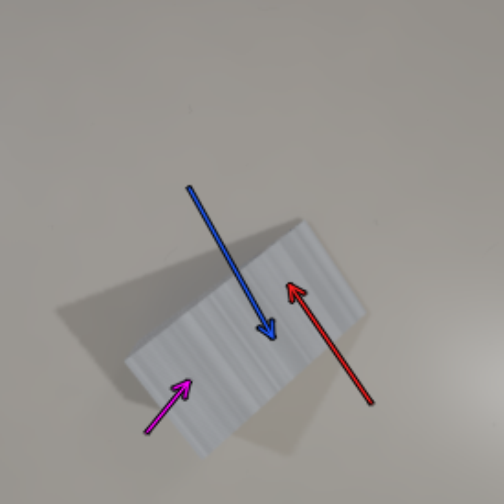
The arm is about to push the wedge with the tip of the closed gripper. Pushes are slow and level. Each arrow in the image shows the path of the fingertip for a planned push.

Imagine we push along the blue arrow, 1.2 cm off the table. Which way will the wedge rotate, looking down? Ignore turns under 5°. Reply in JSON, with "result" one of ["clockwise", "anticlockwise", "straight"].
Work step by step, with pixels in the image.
The push goes from (189, 187) to (272, 337).
In the image, it goes mostly down.
The center of mass is at (228, 349).
The push's line passes right of the center of mass.
Pushing down, right of the center of mass, turns it clockwise.
Answer: {"result": "clockwise"}
